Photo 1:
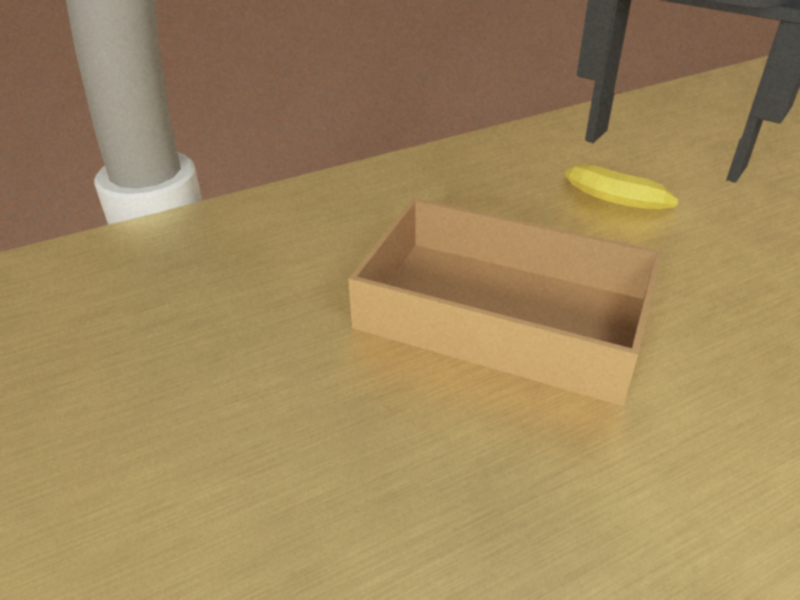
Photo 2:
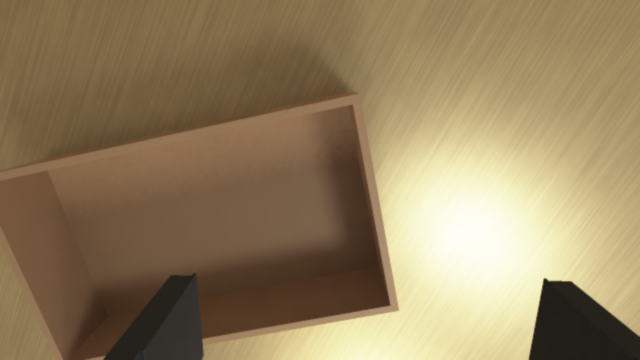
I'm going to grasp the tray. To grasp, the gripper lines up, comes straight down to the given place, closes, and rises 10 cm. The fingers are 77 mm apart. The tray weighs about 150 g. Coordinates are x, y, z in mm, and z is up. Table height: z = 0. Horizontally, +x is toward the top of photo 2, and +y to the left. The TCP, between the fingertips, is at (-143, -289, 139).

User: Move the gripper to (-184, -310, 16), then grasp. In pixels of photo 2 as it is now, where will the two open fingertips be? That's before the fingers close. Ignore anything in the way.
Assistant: (312, 245) and (443, 247)

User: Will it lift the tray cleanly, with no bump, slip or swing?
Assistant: Yes
